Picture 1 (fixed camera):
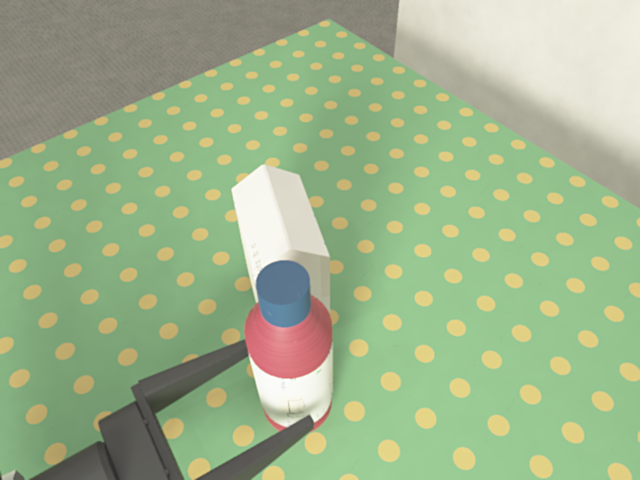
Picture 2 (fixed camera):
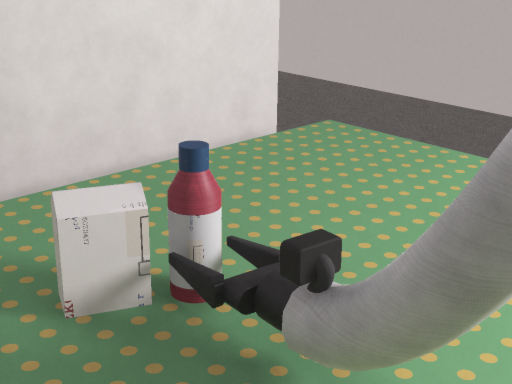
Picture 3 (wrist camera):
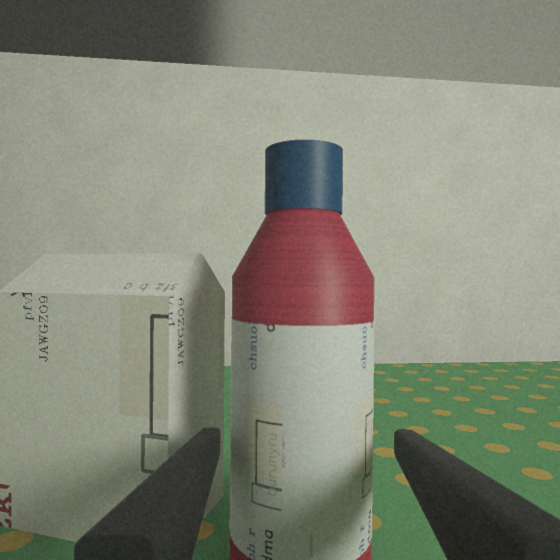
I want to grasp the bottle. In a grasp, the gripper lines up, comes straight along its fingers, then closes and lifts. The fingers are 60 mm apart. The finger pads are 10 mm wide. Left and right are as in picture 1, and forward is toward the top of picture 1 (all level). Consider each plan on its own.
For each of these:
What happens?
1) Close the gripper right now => It's held firmly, and lifts cleanly.
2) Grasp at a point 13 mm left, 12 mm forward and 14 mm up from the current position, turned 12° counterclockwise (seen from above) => A finger hits the bottle on the way in.
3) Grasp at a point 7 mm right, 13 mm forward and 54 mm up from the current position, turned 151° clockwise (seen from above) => A finger hits the carton on the way in.
